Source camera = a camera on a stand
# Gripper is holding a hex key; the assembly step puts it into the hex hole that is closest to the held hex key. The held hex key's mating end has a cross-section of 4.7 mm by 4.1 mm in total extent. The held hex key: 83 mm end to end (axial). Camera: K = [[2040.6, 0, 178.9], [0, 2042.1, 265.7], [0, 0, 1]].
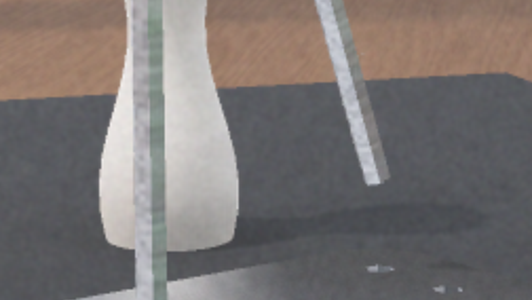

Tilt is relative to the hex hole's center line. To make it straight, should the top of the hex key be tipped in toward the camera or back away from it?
It should be tipped 16 degrees back away from the camera.
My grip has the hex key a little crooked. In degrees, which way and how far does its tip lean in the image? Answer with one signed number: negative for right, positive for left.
-14°
